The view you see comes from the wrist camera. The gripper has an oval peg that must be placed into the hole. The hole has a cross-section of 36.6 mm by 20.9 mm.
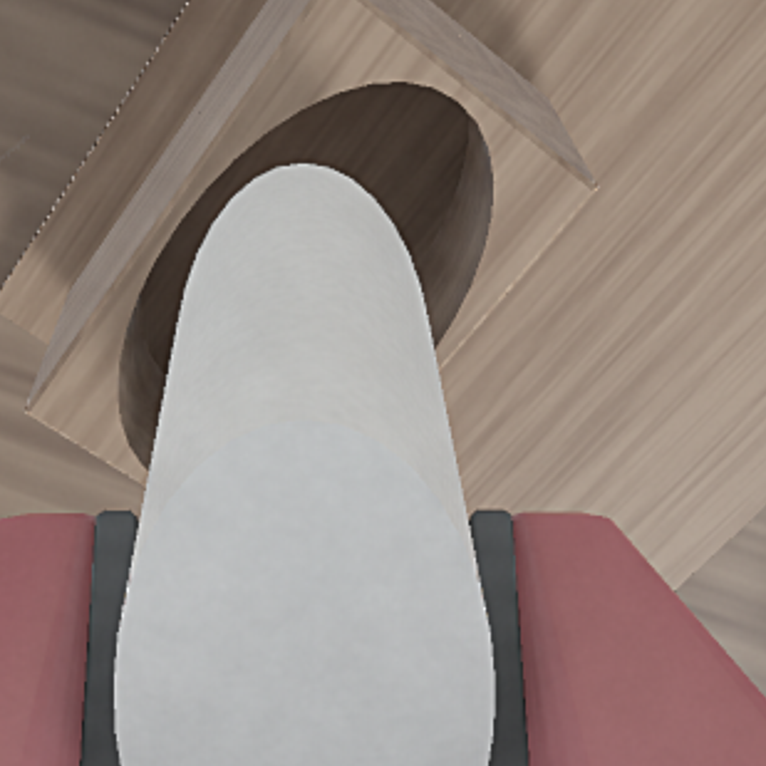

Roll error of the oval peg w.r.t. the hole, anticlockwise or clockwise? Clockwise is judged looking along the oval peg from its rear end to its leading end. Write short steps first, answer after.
Across its leading end, its midline runs from (174, 402) to (432, 401)
Matched to the hole, that would run from (196, 329) to (403, 469)
So it's rolled about 37° anticlockwise
=> anticlockwise

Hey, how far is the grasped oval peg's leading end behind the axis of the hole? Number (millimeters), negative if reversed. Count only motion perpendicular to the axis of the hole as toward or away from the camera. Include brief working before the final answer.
Leading end at (303, 401), hole at (297, 306)
Gap along the axis ≈ 5.0 mm
Pushed straight in, it lands at (303, 372)
Its miss has a component of 65.8 px away from the viewer
Scale that way ≈ 12.5 px/mm
Offset = 65.8 / 12.5 = 5.3 mm
=> 5.3

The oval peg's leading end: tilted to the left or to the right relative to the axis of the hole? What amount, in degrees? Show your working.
Leading end at (303, 401)
30 mm back along its center line: (304, 643)
If it were straight, that would be at (303, 645)
The difference has a component of 1.3 px to the right
At about 18.37 px/mm, that's 1.3 / 18.37 = 0.1 mm
Its rear end leans asin(0.1 / 30) = 0° that way
=> 0°

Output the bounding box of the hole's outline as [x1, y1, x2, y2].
[118, 83, 492, 494]

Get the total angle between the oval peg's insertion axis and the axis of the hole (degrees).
0°
